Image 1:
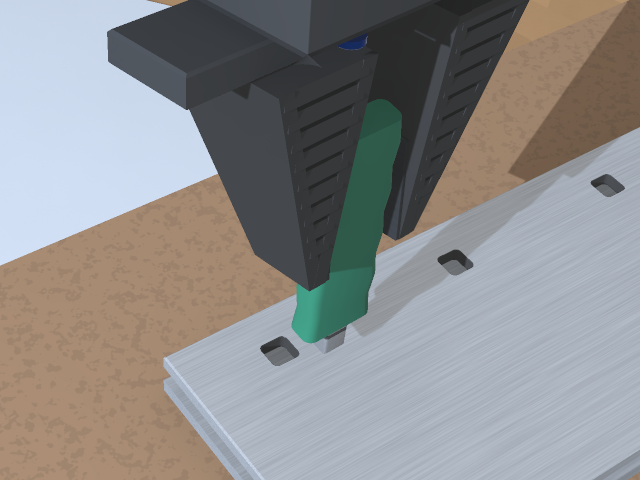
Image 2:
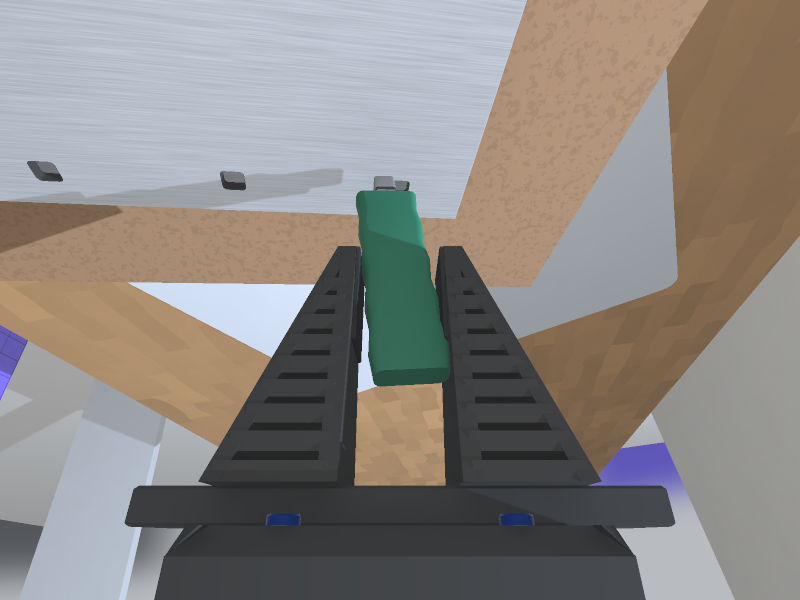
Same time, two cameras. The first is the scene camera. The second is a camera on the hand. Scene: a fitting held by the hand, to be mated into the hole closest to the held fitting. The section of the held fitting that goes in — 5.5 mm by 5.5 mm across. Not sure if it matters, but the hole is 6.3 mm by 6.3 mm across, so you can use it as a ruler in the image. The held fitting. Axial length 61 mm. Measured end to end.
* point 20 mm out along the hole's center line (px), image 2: (404, 237)
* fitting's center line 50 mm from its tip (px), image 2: (405, 331)

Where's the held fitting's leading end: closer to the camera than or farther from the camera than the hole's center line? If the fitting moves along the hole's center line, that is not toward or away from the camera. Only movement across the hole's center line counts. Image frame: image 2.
closer

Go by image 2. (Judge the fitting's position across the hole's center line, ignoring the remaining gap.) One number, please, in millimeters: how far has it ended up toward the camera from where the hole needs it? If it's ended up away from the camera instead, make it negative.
+8.4 mm

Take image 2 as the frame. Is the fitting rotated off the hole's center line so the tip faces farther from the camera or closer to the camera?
farther
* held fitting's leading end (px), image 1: (326, 340)
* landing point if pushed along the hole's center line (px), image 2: (381, 168)
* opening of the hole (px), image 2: (398, 189)
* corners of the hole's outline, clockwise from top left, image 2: (389, 180), (409, 181), (406, 197), (386, 196)
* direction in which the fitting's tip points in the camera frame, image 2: [-0.12, -0.78, 0.62]
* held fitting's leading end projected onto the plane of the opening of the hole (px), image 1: (323, 362)
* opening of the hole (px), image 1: (279, 351)
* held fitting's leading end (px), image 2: (383, 183)
